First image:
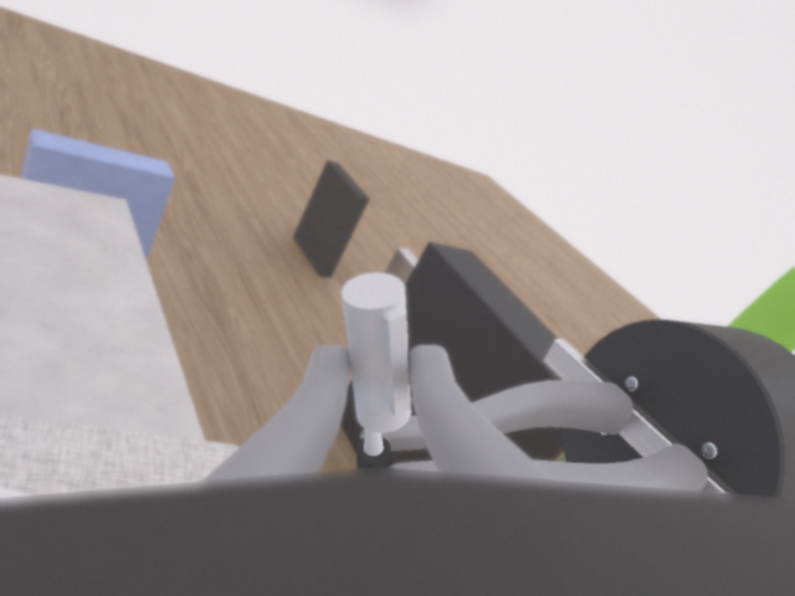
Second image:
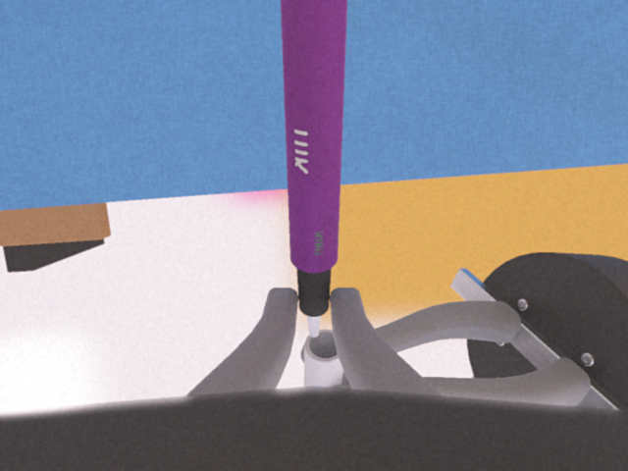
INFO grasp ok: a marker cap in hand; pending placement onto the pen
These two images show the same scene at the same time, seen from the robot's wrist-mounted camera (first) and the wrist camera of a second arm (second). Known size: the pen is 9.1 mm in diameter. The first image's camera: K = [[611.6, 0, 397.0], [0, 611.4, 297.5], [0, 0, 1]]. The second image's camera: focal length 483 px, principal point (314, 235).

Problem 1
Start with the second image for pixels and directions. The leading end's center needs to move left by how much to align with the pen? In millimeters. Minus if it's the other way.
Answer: 3.3
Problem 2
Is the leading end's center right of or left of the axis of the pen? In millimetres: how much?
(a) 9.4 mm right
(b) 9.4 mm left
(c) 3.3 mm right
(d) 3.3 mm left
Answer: c
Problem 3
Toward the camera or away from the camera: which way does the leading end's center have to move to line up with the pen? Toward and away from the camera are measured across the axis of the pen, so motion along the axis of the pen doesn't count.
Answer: Away
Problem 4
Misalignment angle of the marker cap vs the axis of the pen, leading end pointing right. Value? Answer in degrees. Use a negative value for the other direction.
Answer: 1
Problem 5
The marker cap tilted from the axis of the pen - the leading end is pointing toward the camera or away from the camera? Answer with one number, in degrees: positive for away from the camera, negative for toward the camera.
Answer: -2
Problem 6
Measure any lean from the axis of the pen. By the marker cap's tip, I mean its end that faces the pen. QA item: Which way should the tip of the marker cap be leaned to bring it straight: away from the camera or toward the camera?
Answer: The tip should be leaned 2° away from the camera.
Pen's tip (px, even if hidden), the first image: (372, 415)
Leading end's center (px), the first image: (383, 413)
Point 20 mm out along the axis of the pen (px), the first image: (370, 347)
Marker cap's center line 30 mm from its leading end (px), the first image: (374, 303)
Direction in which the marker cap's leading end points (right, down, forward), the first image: [0.05, 0.81, 0.58]
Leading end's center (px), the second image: (325, 344)
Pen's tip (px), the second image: (314, 333)
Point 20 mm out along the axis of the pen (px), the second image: (314, 377)
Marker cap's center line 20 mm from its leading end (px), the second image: (322, 385)
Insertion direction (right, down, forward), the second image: [0.00, -0.80, -0.60]
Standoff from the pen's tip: 3.1 mm
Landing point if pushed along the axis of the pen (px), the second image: (325, 337)
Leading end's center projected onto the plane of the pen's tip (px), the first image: (384, 423)
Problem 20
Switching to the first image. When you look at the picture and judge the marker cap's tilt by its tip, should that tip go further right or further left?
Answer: The tip should go further left.
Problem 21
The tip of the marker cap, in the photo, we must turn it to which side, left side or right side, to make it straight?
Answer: left
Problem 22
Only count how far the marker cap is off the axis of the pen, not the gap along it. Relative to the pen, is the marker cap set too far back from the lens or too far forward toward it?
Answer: Too far forward toward the lens, 2.4 mm.
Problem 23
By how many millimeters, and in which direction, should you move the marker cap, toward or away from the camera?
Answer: 2.4 mm away from the camera
